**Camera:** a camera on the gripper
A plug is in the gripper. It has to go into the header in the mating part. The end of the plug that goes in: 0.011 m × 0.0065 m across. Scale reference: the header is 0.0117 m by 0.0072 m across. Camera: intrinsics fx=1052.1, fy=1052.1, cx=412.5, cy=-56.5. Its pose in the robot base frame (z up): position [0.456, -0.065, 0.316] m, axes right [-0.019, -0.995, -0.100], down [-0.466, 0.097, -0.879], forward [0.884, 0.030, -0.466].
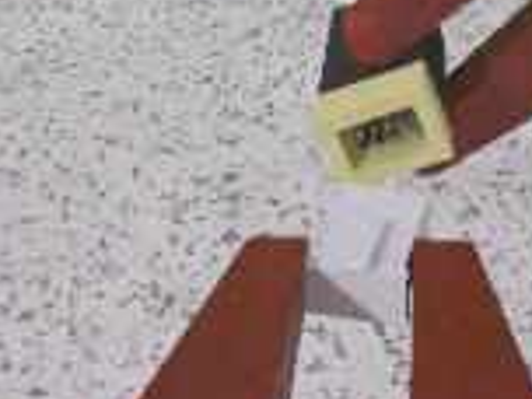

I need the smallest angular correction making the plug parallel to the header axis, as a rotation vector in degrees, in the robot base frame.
[2, 4, 13]
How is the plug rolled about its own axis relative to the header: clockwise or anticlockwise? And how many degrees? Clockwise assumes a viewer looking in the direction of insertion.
Clockwise, 21.1°
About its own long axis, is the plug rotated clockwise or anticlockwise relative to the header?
Clockwise
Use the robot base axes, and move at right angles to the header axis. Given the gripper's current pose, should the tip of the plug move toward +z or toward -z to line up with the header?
+z
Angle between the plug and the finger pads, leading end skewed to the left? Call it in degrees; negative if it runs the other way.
-11.5
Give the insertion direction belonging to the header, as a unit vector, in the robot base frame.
[0.99, 0.00, -0.17]
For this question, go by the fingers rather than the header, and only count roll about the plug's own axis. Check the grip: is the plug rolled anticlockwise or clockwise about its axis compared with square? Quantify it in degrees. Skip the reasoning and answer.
Anticlockwise, 0.5°
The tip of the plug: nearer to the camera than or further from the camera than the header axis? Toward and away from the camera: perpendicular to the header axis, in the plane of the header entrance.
Further
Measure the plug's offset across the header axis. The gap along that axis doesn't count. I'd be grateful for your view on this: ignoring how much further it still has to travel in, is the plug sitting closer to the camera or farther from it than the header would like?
farther
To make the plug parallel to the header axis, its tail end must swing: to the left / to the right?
Right
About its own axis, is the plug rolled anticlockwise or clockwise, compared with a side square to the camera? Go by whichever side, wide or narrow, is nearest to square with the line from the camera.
Anticlockwise
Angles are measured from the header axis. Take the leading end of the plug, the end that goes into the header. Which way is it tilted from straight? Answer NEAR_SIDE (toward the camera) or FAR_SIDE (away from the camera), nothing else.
NEAR_SIDE
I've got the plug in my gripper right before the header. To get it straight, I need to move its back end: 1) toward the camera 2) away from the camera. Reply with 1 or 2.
1
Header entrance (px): (383,139)
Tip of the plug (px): (388,207)
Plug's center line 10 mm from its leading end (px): (369,257)
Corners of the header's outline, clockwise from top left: (335,131), (413,105), (430,148), (353,173)
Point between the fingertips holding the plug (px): (361,258)
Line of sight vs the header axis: 28.9°
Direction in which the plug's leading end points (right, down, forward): [0.22, -0.40, 0.89]
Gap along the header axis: 10.1 mm
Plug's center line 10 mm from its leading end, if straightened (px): (386,252)
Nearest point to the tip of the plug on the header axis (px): (381,177)
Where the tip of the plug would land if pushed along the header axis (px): (389,168)
